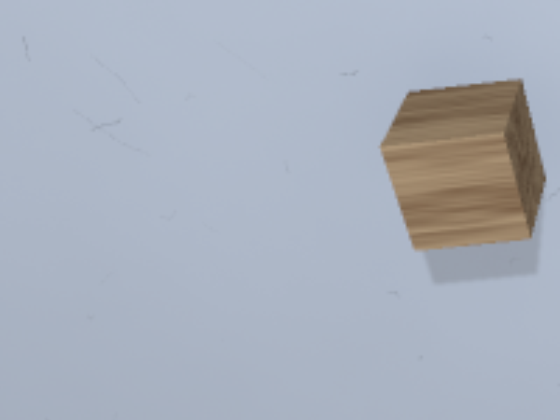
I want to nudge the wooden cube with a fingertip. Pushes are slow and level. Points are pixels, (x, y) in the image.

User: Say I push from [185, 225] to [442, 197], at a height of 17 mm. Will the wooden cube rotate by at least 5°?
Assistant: Yes
